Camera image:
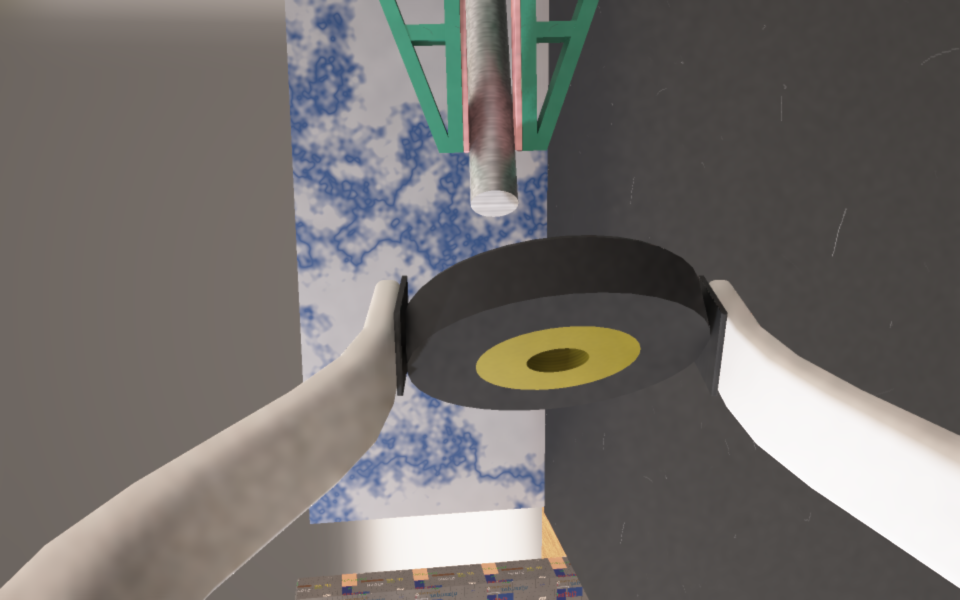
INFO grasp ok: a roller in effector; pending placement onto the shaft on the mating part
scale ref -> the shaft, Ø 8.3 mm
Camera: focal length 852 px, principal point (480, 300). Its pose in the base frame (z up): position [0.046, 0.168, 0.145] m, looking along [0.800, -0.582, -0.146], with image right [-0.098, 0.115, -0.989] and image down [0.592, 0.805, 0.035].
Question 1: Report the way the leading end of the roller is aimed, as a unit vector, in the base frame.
[-0.17, -0.98, -0.01]
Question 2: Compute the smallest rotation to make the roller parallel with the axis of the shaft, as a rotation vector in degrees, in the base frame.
[3, -1, 0]
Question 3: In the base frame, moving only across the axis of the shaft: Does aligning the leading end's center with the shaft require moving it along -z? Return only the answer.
no
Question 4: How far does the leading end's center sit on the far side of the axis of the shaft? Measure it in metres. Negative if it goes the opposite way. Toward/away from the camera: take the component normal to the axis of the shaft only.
-0.0058
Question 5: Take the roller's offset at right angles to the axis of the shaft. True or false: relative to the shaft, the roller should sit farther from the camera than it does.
True
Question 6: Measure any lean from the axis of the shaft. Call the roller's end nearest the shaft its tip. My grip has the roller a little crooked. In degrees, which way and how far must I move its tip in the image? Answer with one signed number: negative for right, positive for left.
-3.2°
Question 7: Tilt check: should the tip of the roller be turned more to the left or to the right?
right
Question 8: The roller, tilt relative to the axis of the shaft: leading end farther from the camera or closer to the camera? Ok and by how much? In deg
1.1 degrees closer
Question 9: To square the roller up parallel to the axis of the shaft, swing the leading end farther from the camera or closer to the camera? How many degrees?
1.1 degrees farther
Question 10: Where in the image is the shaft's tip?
(494, 203)
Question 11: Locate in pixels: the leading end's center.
(550, 307)
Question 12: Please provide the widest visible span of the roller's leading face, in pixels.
294
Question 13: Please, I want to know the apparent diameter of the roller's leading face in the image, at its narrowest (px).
125
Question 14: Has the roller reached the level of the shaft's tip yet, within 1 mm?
no
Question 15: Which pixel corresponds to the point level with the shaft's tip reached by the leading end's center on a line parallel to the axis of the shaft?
(540, 181)
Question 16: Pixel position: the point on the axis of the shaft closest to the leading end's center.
(500, 325)
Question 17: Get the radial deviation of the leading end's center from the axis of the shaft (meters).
0.0100
